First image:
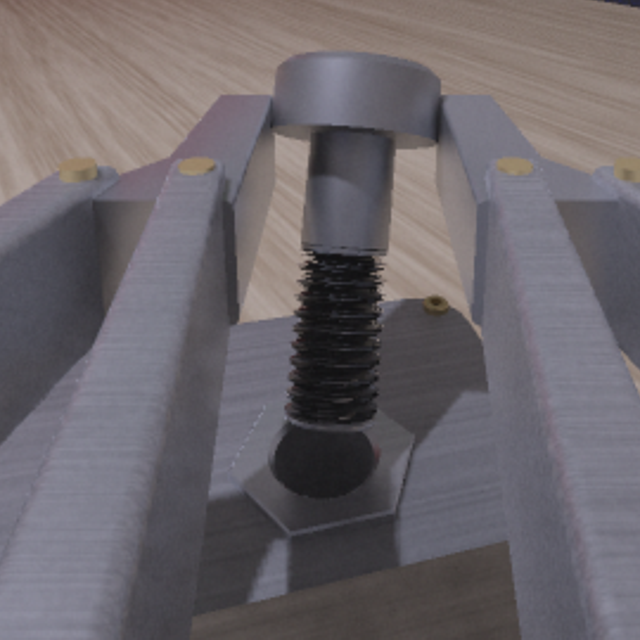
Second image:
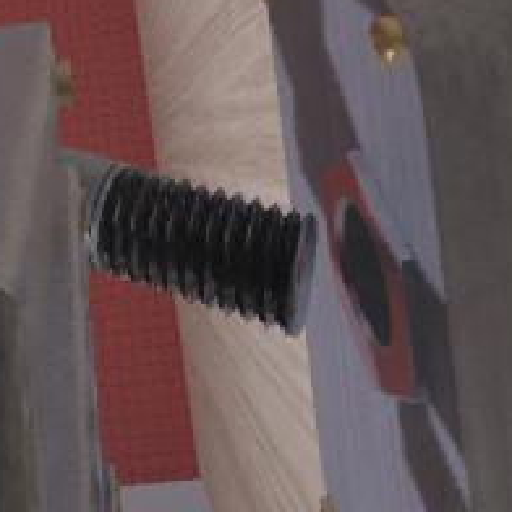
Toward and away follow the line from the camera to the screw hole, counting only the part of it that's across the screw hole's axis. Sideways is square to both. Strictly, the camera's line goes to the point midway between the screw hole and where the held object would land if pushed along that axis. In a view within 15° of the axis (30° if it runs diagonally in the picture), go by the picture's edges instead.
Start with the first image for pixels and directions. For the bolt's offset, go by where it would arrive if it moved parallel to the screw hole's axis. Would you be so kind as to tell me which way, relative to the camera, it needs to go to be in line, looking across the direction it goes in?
Away from the camera
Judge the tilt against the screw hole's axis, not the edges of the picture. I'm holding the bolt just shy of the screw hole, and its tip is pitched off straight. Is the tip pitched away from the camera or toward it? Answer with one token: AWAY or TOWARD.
TOWARD
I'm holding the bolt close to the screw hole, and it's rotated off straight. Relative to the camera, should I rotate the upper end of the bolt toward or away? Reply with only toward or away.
toward
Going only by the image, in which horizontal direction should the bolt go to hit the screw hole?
Leftward
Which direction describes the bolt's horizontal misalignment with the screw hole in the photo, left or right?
Right
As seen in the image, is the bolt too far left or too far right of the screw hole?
Too far right
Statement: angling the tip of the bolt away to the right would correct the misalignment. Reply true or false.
true
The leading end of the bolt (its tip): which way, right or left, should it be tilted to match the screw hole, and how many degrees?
Right, 6°
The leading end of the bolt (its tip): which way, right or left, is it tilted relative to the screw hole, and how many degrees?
Left, 6°
